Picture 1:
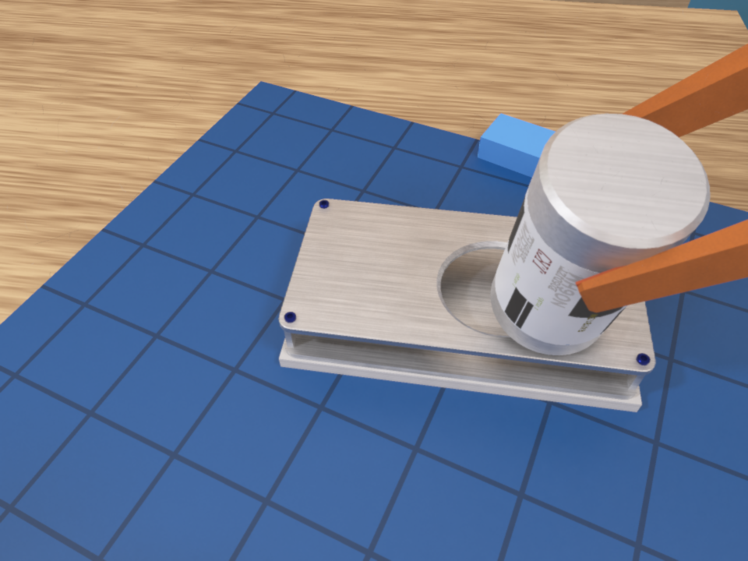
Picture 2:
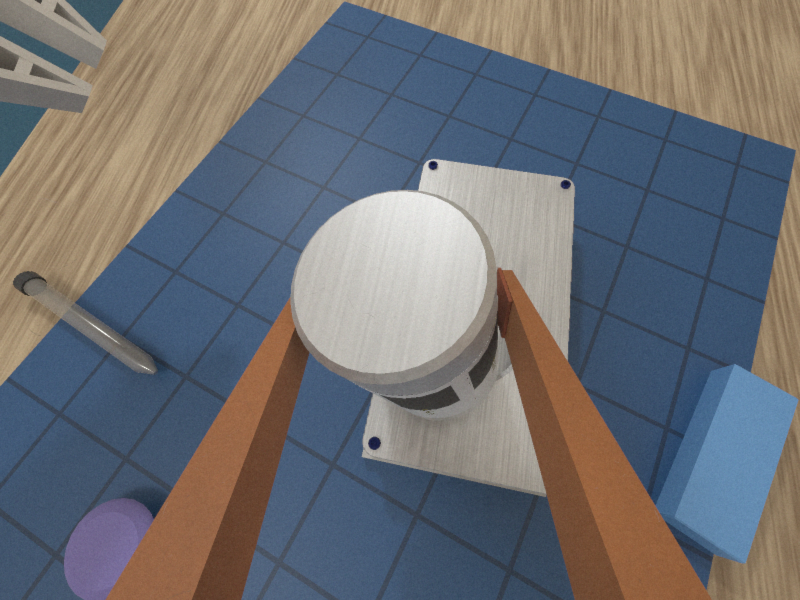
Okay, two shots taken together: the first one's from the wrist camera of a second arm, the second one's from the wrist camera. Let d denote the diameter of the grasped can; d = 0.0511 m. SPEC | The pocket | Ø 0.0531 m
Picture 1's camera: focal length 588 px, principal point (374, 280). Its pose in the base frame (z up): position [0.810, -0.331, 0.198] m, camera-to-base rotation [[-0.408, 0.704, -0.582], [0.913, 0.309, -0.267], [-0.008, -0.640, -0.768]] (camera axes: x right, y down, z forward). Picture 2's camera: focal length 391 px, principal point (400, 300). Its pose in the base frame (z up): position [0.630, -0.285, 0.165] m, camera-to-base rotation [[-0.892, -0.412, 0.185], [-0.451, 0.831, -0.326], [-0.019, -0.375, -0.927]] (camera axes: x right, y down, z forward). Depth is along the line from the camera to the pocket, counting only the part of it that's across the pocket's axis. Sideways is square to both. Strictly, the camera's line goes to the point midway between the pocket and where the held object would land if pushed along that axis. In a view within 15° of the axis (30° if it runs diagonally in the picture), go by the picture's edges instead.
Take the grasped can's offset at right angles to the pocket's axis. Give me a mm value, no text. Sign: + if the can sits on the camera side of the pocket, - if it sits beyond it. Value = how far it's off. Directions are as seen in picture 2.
22.6
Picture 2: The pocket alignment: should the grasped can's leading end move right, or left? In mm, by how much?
Right, 5.8 mm
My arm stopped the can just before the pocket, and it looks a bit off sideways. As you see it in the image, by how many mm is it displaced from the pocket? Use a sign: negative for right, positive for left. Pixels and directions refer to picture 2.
+5.8 mm
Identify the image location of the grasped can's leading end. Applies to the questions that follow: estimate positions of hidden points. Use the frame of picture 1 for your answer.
(548, 302)
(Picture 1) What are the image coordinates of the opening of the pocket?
(498, 286)
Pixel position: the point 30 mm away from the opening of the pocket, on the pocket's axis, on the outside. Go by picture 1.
(509, 240)
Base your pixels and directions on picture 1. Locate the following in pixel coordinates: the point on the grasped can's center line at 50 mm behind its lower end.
(583, 242)
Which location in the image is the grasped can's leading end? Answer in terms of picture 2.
(439, 361)
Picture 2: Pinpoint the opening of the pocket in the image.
(467, 325)
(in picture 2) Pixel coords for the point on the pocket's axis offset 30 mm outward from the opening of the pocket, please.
(477, 302)
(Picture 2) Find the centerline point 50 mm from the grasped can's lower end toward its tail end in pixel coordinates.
(418, 327)
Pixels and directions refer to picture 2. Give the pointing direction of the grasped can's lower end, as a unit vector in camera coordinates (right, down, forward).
[0.23, 0.37, 0.90]
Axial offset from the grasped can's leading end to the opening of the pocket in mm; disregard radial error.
5.1 mm
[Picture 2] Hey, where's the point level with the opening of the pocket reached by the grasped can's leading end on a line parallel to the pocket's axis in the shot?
(438, 364)
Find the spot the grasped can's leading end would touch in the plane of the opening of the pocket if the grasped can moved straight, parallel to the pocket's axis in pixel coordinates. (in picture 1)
(545, 309)
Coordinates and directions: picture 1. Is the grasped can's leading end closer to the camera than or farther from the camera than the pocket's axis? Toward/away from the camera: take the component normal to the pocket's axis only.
Closer
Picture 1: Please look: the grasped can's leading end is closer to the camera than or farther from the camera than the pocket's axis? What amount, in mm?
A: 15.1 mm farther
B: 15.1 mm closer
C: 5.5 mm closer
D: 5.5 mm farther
C
